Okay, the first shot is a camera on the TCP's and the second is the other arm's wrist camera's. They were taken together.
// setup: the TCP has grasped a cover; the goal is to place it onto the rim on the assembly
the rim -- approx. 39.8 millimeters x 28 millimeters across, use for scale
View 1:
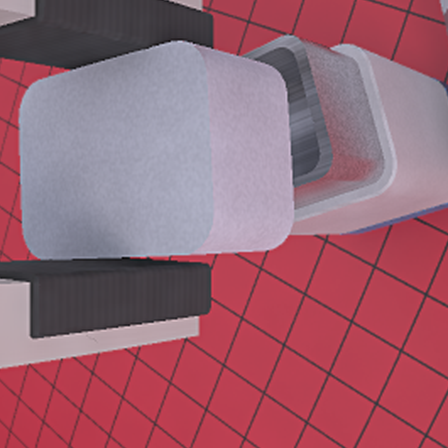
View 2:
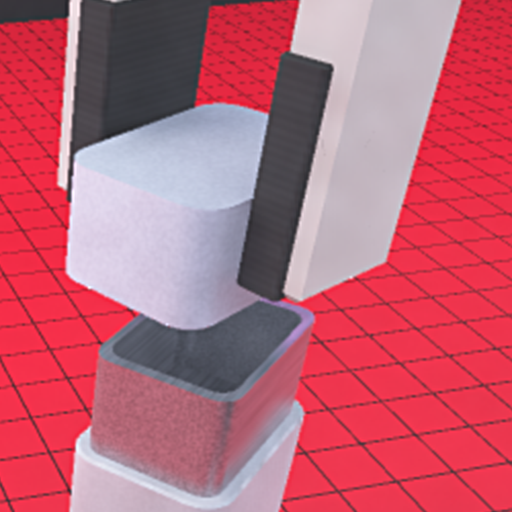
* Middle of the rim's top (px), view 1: (233, 133)
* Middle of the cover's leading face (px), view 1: (189, 165)
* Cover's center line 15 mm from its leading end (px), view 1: (132, 160)
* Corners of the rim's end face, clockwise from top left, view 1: (146, 103), (299, 27), (337, 172), (172, 230)
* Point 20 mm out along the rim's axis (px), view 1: (164, 124)
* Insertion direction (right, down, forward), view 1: [0.68, -0.02, 0.73]
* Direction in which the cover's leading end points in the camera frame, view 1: [0.68, -0.02, 0.73]
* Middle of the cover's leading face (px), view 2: (196, 264)
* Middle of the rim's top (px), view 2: (208, 333)
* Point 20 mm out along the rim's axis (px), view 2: (226, 236)
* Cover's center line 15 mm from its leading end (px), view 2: (208, 188)
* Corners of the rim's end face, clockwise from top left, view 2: (89, 354), (189, 272), (321, 313), (232, 407)
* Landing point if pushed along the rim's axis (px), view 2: (187, 316)
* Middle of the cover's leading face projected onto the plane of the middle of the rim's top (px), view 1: (227, 168)

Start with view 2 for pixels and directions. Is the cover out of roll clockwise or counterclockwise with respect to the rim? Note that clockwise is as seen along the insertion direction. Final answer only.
Clockwise

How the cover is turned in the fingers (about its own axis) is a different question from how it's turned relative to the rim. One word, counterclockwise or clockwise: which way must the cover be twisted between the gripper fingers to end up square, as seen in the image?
clockwise

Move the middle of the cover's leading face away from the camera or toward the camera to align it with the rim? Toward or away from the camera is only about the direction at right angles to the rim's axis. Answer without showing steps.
Toward

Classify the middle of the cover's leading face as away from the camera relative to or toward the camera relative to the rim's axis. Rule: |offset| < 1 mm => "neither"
Away

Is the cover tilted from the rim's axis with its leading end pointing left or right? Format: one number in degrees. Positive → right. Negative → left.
0

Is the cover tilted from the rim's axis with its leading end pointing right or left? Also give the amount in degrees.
0 degrees

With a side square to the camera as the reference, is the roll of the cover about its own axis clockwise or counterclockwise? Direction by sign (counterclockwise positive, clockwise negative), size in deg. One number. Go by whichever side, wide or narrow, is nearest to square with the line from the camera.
-34

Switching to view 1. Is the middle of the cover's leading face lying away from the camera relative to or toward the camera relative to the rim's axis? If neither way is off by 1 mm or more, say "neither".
neither
